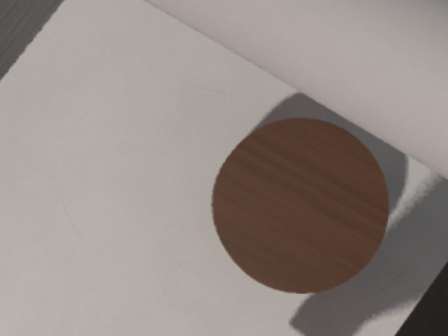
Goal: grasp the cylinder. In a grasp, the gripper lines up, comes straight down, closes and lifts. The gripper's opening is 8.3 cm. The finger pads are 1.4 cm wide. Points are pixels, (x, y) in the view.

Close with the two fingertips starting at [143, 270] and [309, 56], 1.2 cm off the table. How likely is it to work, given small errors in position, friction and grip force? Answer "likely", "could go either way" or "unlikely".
unlikely
